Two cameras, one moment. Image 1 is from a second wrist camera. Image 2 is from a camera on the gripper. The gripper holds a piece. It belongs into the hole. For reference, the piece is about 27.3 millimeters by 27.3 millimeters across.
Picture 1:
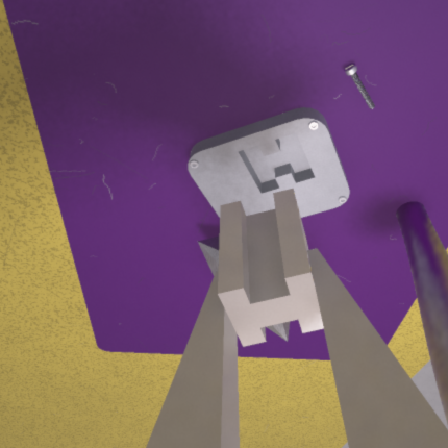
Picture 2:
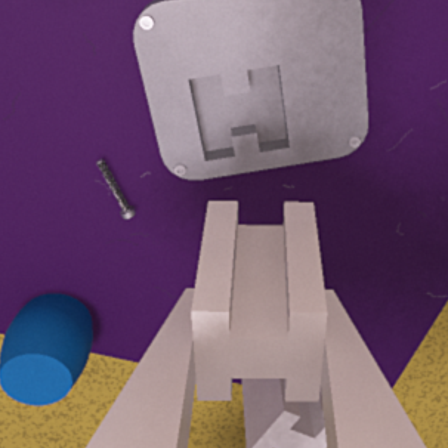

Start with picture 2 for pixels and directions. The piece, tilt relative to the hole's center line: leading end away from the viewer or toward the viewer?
Toward

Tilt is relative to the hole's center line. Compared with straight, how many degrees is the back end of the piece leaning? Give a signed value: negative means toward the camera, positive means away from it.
+4°

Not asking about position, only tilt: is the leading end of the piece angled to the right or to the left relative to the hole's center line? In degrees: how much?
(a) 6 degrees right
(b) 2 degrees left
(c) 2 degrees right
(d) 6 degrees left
a

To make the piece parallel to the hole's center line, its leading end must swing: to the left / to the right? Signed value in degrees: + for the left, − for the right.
6

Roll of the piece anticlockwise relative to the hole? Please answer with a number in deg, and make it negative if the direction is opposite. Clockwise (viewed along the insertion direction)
-8

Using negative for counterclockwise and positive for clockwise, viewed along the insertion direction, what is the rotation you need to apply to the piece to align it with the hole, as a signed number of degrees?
-8°

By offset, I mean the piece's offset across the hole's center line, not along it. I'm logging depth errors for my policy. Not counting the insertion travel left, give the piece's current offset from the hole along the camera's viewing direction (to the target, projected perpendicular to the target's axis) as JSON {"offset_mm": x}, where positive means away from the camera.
{"offset_mm": 16.7}

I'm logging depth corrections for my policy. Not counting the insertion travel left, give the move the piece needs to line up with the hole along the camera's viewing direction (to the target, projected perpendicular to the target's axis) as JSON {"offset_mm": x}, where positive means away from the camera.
{"offset_mm": -16.7}

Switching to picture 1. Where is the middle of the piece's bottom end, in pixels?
(265, 223)

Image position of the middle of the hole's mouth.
(277, 165)

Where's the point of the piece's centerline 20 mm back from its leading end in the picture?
(269, 263)

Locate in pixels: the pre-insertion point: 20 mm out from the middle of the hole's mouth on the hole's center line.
(278, 191)

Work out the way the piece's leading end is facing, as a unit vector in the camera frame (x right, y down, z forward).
[-0.10, -0.56, 0.82]

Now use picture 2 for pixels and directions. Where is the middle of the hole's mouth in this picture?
(240, 114)

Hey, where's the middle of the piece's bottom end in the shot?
(260, 243)

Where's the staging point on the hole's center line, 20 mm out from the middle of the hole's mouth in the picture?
(244, 137)

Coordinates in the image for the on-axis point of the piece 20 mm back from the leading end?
(259, 294)

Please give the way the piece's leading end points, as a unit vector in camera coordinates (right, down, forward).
[0.00, -0.51, 0.86]

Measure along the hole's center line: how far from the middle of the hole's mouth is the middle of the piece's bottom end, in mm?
54.6 mm

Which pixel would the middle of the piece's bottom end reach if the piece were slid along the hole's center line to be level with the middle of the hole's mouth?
(247, 158)

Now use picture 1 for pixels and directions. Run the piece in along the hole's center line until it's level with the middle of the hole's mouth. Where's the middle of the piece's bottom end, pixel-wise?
(265, 140)
